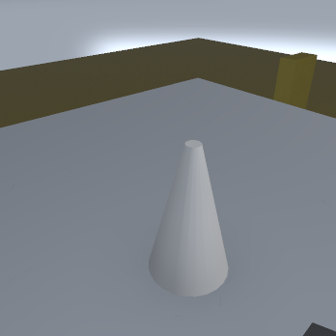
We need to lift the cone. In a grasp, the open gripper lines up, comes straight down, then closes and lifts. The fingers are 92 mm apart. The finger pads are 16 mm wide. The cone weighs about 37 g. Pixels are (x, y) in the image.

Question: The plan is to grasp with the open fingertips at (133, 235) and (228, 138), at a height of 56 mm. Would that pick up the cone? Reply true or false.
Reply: true
